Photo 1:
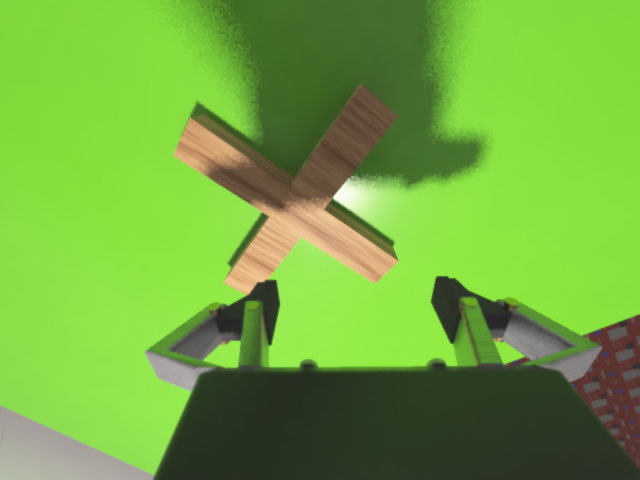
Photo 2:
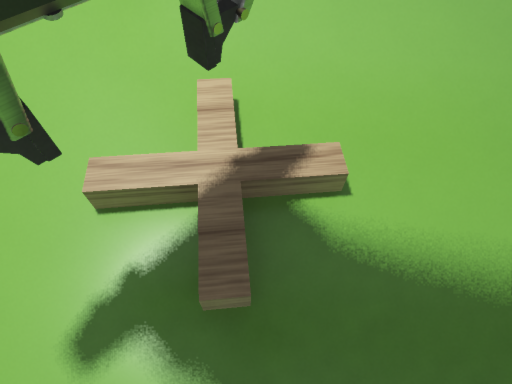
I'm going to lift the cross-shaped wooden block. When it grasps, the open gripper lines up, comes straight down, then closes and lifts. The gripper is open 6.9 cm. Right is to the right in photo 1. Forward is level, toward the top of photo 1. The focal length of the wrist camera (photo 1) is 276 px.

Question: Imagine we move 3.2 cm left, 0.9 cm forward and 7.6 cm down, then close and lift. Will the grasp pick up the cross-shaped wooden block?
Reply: Yes
